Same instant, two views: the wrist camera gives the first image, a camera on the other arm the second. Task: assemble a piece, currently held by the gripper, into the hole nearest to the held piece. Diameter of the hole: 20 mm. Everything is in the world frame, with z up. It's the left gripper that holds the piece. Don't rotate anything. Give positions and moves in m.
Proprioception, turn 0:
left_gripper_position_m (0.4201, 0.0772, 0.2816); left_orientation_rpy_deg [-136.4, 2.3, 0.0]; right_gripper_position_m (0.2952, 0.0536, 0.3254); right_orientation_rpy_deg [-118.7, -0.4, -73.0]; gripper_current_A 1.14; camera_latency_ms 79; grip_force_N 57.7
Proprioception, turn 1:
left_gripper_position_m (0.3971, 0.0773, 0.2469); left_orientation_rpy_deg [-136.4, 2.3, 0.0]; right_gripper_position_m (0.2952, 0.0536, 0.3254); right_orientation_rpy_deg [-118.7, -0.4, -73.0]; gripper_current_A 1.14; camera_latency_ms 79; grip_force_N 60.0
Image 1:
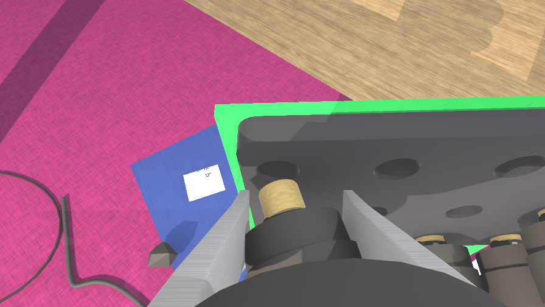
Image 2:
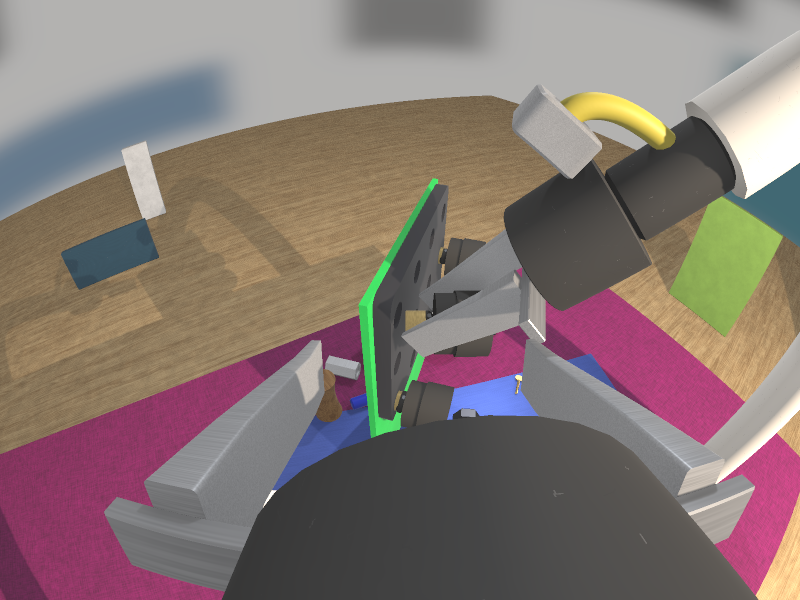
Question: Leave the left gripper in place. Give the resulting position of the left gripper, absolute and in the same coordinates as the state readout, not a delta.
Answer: (0.3971, 0.0773, 0.2469)
